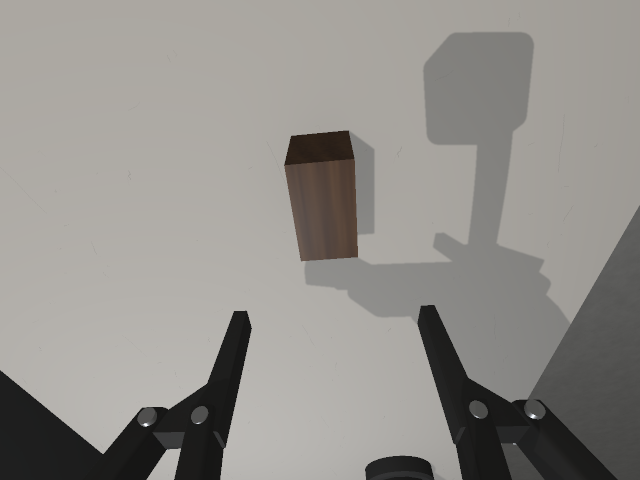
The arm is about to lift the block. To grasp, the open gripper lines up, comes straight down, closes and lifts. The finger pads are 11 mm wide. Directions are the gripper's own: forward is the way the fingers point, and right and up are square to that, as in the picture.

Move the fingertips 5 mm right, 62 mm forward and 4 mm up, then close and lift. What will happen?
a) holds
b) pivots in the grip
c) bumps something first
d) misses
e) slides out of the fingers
a
